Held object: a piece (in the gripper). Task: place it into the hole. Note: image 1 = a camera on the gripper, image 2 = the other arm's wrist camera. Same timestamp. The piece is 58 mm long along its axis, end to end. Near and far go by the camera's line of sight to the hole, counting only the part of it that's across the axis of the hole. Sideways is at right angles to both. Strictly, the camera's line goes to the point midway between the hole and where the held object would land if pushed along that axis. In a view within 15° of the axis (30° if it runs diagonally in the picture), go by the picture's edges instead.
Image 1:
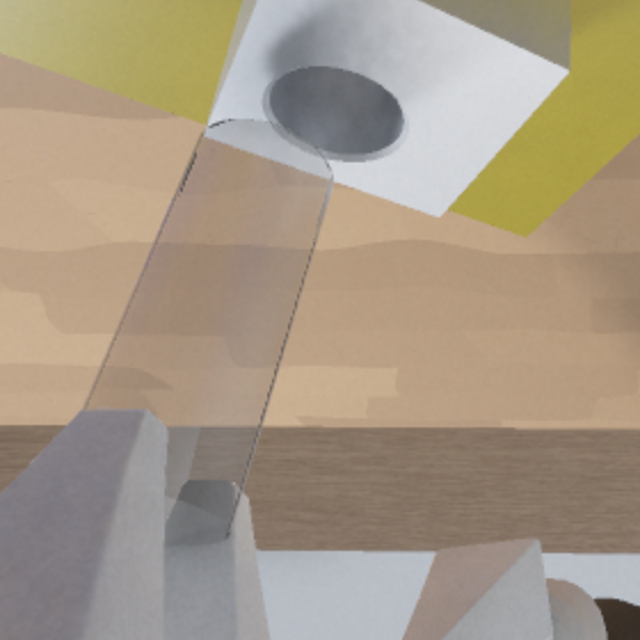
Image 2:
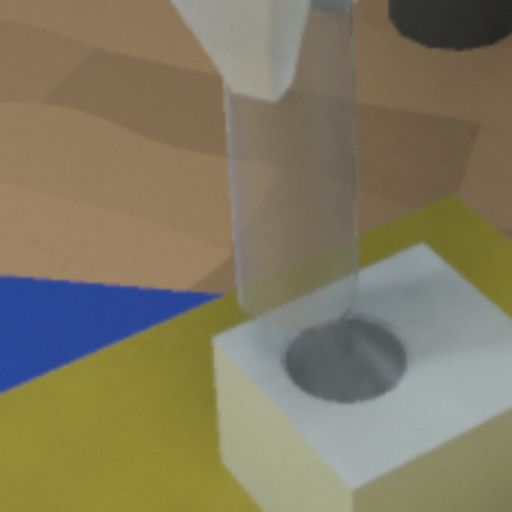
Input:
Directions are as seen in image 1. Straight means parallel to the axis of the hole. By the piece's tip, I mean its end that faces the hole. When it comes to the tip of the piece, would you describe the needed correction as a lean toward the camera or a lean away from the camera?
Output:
Toward
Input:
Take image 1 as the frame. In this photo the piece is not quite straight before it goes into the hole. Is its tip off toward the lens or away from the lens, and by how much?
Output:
Away from the lens, 3°
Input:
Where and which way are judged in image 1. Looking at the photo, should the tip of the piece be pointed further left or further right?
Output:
It should be pointed further left.
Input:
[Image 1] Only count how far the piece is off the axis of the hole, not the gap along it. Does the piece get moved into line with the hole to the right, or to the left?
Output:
right
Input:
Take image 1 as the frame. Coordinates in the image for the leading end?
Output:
(267, 162)
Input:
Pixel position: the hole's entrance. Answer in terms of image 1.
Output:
(336, 117)
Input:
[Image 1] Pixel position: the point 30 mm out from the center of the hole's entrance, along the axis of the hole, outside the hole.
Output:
(306, 274)
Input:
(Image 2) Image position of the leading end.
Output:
(298, 298)
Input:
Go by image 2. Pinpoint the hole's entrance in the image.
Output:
(346, 355)
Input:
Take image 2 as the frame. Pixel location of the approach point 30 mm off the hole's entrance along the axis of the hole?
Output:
(346, 224)
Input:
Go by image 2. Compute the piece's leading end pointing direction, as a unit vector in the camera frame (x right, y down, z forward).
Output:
[0.04, 0.83, 0.55]
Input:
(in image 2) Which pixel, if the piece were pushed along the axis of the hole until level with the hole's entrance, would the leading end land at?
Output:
(299, 339)
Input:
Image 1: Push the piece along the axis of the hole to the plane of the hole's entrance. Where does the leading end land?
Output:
(279, 114)
